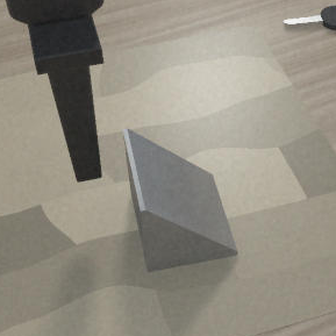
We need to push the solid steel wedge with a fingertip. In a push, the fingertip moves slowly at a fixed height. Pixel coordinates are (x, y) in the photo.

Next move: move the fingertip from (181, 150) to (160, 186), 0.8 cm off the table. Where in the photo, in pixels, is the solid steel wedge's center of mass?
(168, 204)

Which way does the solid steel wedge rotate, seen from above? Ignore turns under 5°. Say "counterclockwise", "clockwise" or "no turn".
counterclockwise
